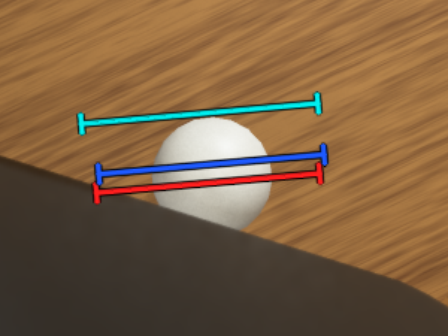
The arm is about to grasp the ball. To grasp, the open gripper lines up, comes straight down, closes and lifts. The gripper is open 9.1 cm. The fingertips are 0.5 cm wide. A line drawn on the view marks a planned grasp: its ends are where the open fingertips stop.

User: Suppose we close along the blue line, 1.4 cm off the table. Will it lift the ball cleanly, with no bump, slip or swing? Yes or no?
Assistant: Yes
